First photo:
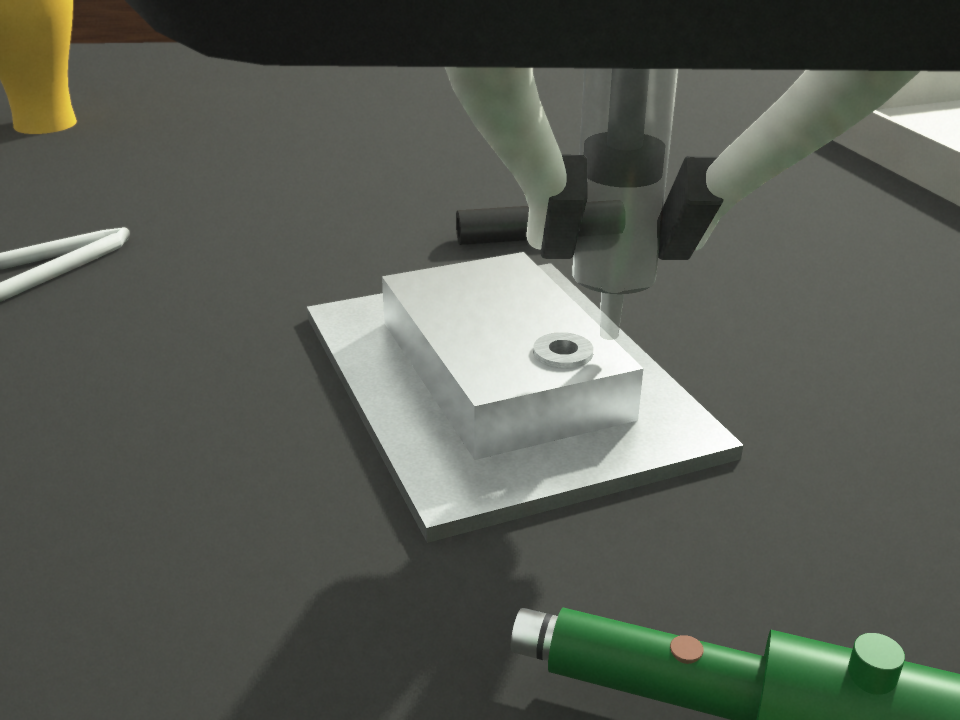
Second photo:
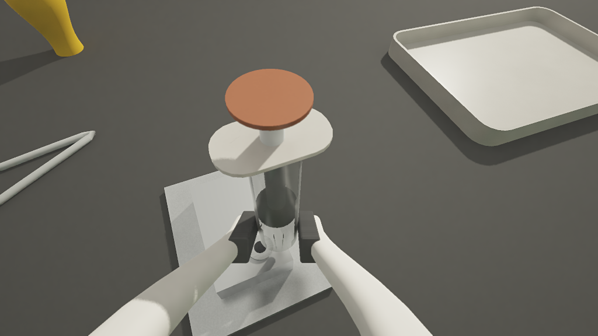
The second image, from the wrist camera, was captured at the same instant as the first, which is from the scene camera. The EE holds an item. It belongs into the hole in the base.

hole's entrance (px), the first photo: (563, 347)
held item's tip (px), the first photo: (609, 335)
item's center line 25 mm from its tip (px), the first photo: (617, 231)
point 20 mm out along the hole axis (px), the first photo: (567, 266)
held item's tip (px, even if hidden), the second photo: (279, 245)
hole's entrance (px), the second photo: (260, 246)
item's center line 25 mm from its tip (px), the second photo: (277, 223)
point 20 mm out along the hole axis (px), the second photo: (256, 230)
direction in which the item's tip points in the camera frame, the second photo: [-0.03, 0.60, 0.80]
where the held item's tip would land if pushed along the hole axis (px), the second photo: (279, 248)
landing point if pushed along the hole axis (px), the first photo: (608, 349)

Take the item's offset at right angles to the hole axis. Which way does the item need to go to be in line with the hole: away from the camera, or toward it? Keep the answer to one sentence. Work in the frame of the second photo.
It needs to go away from the camera.

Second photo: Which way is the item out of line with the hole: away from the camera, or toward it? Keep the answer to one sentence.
It is out of line toward the camera.
